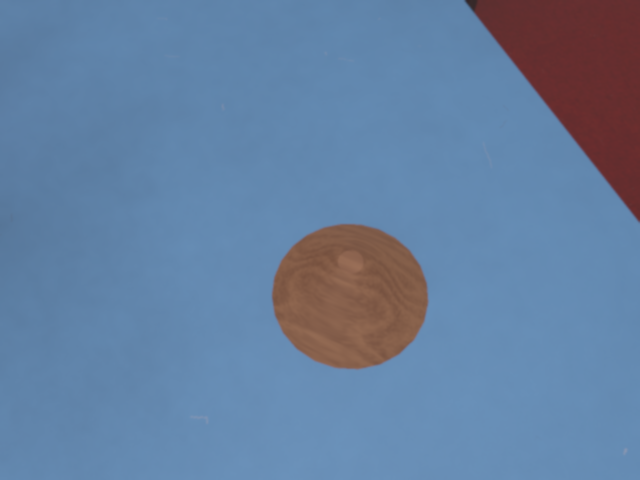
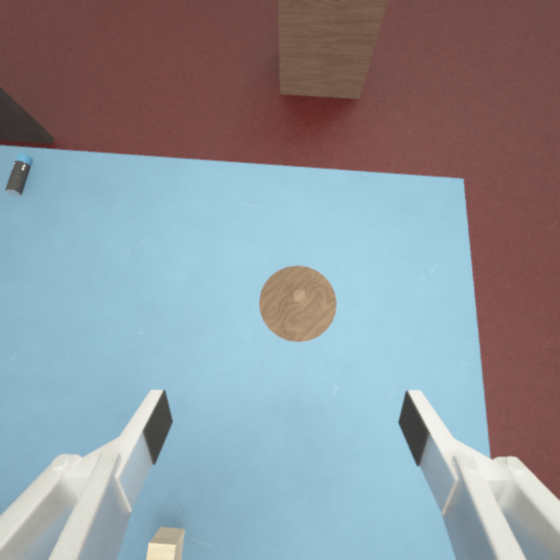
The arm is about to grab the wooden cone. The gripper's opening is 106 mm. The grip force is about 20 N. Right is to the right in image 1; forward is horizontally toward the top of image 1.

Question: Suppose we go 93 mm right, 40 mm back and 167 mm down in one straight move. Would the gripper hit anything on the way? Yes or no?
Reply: Yes
